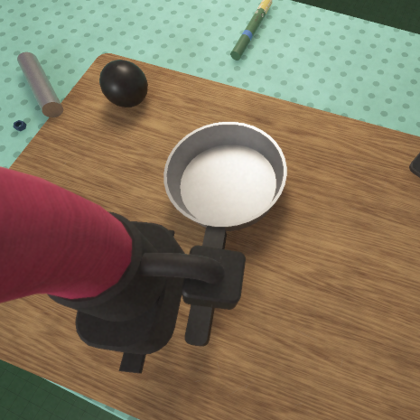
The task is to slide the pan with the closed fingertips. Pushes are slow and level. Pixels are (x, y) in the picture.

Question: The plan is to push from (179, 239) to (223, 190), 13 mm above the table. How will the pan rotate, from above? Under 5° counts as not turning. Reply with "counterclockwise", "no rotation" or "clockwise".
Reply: no rotation
